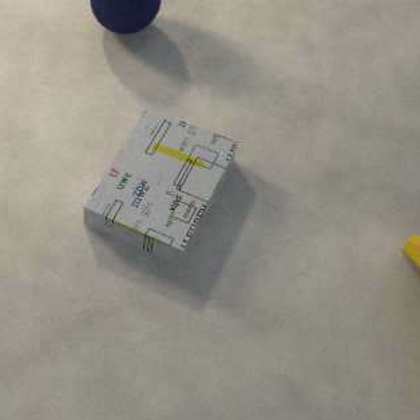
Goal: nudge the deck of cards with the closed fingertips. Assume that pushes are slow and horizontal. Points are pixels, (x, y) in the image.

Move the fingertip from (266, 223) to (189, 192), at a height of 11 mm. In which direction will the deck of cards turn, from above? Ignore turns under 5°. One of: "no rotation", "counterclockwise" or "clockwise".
no rotation

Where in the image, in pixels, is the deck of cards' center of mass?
(162, 182)

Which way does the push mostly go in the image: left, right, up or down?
left
